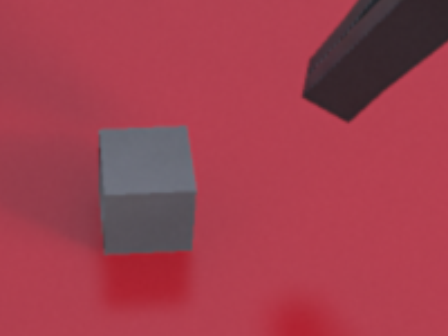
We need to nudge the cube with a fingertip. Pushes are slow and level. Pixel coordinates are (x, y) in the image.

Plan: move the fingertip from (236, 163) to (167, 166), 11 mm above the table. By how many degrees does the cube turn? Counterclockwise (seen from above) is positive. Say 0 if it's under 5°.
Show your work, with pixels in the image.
In the image, it goes mostly left.
The center of mass is at (145, 190). Projected to the push's height, it's at (145, 198).
The push's line passes above the center of mass.
Pushing left, above the center of mass, turns it counterclockwise.
Answer: 27
